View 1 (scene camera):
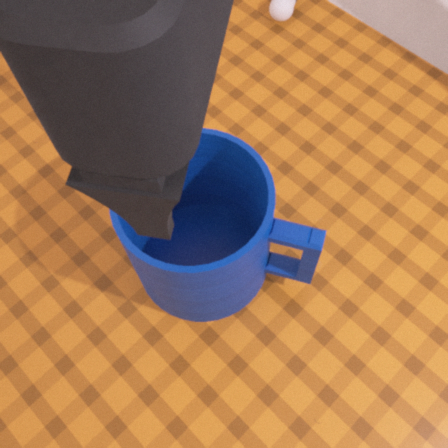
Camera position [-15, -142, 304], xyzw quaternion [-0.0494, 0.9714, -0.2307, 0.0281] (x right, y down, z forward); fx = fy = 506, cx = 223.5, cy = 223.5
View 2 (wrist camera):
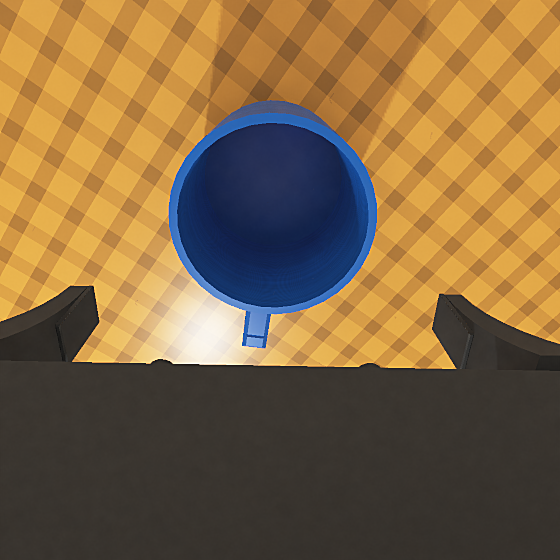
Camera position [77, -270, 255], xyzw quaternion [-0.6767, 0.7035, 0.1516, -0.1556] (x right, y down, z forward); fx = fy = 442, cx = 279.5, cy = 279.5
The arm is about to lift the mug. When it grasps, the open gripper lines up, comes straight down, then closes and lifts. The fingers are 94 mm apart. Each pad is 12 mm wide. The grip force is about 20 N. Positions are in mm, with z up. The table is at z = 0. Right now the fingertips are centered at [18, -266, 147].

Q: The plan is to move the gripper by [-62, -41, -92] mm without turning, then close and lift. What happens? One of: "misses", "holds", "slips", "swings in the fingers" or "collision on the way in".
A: collision on the way in

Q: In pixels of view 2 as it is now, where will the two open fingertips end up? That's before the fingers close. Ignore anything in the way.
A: [264, 322] and [441, 325]

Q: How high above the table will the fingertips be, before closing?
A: 55 mm
